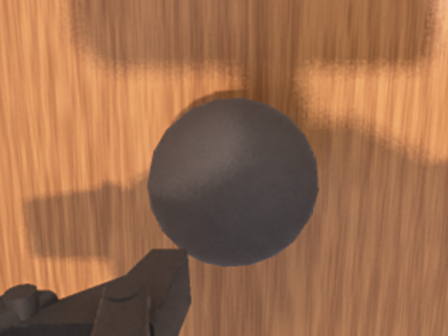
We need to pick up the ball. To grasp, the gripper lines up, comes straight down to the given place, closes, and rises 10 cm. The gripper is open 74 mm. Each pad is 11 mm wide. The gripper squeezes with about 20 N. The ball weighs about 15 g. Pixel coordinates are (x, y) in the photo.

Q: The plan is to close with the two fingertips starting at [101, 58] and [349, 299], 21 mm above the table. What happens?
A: It's held firmly, and lifts cleanly.
